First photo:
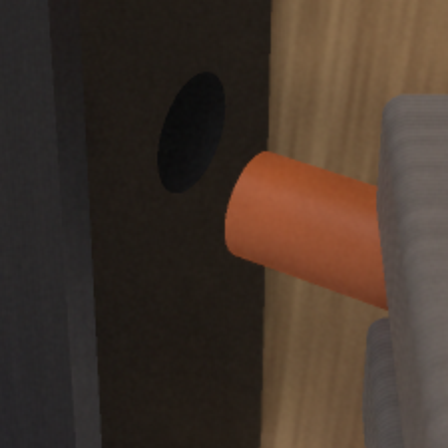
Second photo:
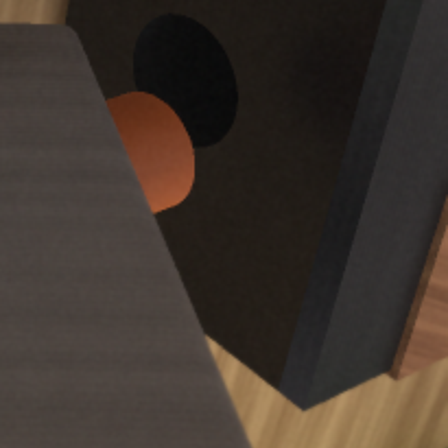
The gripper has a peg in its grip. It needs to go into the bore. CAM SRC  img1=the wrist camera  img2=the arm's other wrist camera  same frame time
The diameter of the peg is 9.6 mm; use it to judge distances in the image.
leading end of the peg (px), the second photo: (149, 149)

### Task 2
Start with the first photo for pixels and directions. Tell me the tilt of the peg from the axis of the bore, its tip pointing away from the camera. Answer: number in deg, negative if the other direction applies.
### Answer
0
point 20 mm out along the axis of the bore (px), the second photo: (1, 142)
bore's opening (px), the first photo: (192, 132)
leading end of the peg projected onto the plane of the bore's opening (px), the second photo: (244, 115)
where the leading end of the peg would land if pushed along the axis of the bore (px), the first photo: (152, 169)
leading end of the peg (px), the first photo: (253, 203)
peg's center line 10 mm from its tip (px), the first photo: (355, 238)
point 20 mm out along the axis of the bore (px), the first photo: (384, 194)
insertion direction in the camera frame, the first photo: [-0.86, -0.27, 0.43]
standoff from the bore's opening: 10.6 mm

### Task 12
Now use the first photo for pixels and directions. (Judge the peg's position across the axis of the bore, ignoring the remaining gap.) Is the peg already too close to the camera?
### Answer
Yes

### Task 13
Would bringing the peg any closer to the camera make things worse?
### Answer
Yes

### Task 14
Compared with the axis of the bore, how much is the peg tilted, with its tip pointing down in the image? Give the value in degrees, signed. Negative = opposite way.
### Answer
0
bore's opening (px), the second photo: (183, 81)

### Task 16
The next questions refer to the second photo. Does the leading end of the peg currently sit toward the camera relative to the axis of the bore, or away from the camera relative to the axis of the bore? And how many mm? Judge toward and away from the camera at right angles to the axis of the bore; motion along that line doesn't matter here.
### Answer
5.2 mm toward

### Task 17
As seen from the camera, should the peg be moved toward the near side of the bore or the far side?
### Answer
far
